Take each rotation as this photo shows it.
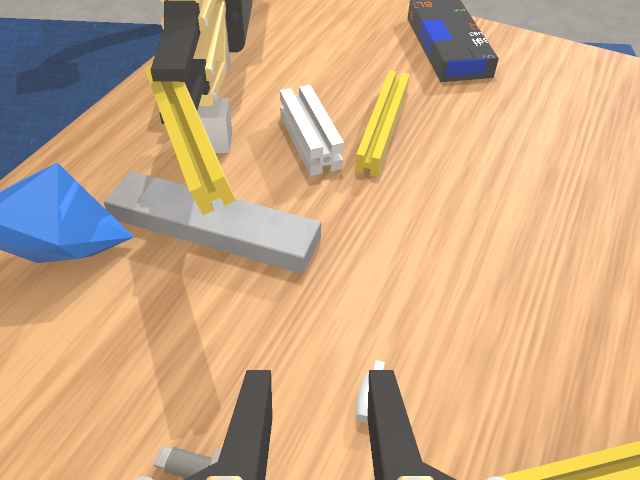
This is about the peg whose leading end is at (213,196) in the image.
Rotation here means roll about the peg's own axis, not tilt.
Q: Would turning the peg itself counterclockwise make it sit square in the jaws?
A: no
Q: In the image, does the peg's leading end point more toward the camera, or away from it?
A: toward
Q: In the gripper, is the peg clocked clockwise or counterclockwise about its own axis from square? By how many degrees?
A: 14° counterclockwise
